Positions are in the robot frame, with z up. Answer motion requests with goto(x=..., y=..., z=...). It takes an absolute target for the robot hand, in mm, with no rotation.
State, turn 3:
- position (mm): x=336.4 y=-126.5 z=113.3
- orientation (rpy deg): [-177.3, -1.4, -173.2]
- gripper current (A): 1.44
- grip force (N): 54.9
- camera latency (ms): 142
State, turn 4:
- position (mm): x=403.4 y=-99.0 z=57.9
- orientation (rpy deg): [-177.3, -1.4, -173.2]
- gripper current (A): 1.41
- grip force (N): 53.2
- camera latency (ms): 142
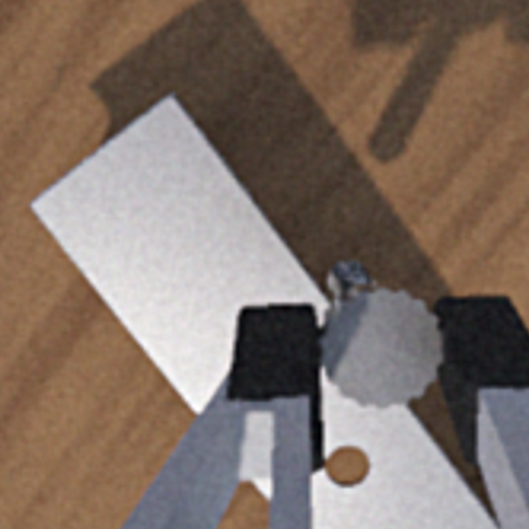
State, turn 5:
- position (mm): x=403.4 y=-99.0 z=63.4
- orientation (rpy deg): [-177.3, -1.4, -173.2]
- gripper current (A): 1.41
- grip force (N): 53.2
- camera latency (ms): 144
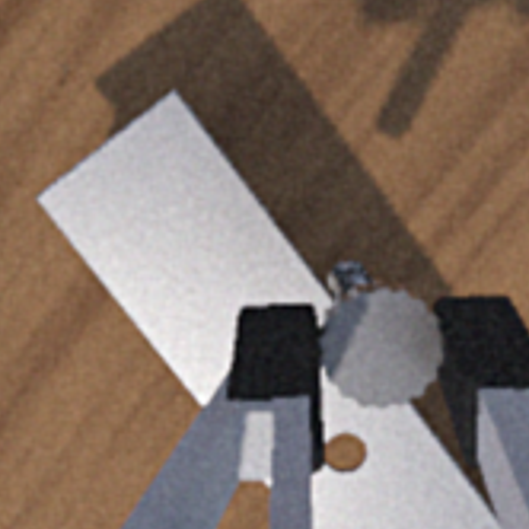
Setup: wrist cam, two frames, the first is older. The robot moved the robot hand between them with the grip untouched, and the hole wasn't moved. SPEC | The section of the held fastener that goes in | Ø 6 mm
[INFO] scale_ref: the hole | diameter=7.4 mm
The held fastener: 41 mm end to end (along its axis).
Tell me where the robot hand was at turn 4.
x=403.4 y=-99.0 z=57.9
